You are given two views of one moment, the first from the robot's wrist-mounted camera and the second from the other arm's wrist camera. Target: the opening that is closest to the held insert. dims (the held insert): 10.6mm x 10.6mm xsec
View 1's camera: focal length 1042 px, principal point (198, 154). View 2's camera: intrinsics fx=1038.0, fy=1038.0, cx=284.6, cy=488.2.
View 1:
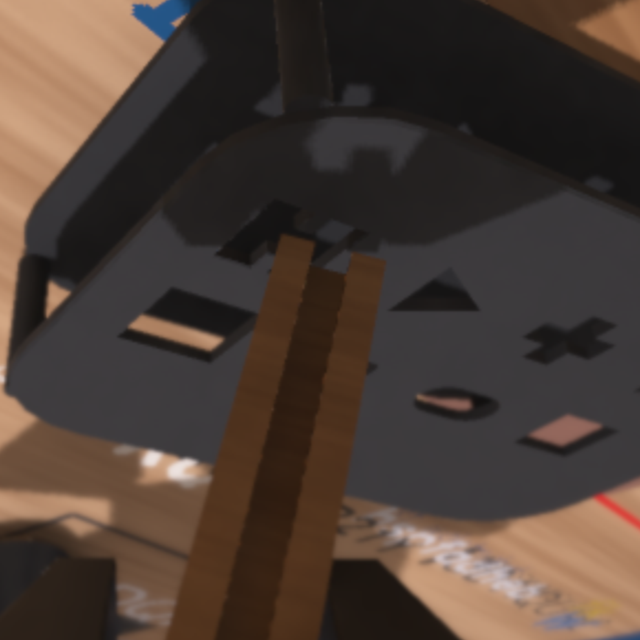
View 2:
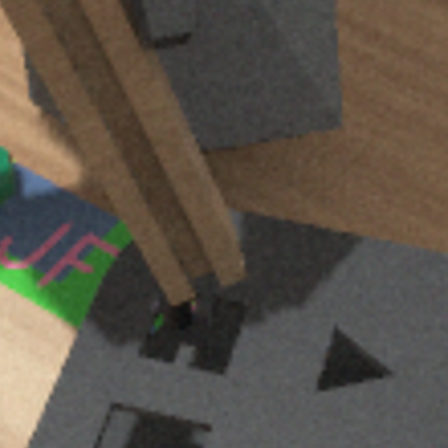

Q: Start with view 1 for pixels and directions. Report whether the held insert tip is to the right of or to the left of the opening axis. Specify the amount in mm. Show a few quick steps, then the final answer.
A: Tip at (324, 281), opening at (289, 245)
Gap along the axis ≈ 7.5 mm
Pushed straight in, it lands at (318, 221)
Its miss has a component of 31.1 px right
Scale that way ≈ 9.2 px/mm
Offset = 31.1 / 9.2 = 3.4 mm
=> 3.4 mm right

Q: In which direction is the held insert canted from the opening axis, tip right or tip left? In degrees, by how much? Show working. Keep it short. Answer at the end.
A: Tip at (324, 281)
30 mm back along its center line: (262, 548)
If it were straight, that would be at (355, 583)
The difference has a component of 88.8 px left
At about 12.0 px/mm, that's 88.8 / 12.0 = 7.4 mm
Its back end leans asin(7.4 / 30) = 14° that way, so its tip points right
=> 14 degrees right

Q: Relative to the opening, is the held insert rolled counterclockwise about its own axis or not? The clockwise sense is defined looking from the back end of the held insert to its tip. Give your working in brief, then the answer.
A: Across its tip, its midline runs from (274, 268) to (375, 294)
Matched to the opening, that would run from (283, 254) to (365, 308)
So it's rolled about 28° counterclockwise
=> Yes

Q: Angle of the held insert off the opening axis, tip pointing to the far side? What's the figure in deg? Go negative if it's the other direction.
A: 11

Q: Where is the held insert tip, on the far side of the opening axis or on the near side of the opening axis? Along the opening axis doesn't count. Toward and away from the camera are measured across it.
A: Near side
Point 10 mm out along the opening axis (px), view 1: (296, 324)
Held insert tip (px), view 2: (203, 264)
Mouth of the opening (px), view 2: (194, 329)
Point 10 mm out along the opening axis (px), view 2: (189, 282)
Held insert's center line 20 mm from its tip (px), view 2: (143, 147)
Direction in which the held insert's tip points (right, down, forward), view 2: [0.29, 0.51, 0.81]
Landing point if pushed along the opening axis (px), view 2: (206, 300)
